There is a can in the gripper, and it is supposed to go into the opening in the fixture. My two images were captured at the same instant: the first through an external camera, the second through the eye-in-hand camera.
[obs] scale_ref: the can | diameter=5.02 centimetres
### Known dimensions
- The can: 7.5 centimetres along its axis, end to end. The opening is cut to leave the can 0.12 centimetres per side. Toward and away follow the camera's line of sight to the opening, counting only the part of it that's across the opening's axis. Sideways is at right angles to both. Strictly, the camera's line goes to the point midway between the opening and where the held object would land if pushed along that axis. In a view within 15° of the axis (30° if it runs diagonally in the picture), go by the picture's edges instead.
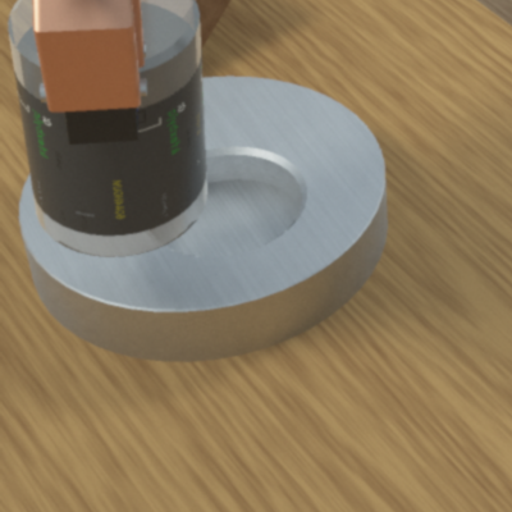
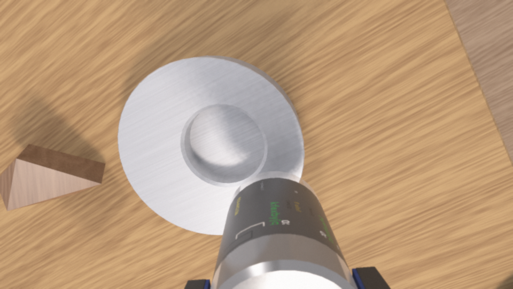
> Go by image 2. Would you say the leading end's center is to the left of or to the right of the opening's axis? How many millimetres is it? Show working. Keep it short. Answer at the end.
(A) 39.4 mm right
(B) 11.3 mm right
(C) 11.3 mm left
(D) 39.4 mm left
Leading end at [274, 212], opening at [223, 147]
Gap along the axis ≈ 32.4 mm
Pushed straight in, it lands at [276, 185]
Its miss has a component of 60.6 px to the right
Scale that way ≈ 1.54 px/mm
Offset = 60.6 / 1.54 = 39.4 mm
=> A
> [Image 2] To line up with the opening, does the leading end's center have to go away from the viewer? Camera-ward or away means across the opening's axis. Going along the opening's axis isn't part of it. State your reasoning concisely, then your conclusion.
Image 2: leading end at [274, 212], opening at [223, 147]
Image 1: leading end at [123, 200], opening at [223, 199]
Let g be the gap along the axis, d the offset away from image 2's camera, and s the offset to the right in image 2
s ≈ 39.3 mm
In image 2 it looks 17.1 mm out along the axis: 0.4 g + 0.88 d - 0.25 s = 17.1
In image 1 it looks 4.4 mm out along the axis: 0.75 g + 0.25 d - 0.61 s = 4.4
Solving: g = 32.6 mm, d = 15.8 mm
=> No
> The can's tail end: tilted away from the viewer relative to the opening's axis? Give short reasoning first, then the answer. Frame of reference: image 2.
Leading end at [274, 212]
50 mm back along its center line: [280, 276]
If it were straight, that would be at [270, 284]
The difference has a component of 9.8 px toward the viewer
At about 2.05 px/mm, that's 9.8 / 2.05 = 4.8 mm
Its tail end leans asin(4.8 / 50) = 6° that way, so its leading end points away from the viewer
=> No
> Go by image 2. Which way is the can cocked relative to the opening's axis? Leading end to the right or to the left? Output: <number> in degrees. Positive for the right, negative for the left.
-3
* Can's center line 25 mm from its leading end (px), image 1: [117, 142]
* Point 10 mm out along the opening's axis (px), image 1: [220, 177]
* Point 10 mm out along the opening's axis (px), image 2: [220, 153]
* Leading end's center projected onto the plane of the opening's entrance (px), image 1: [137, 275]
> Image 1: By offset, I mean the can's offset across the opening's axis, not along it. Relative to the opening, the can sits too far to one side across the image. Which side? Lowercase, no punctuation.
left
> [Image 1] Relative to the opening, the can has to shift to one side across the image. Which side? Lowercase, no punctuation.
right
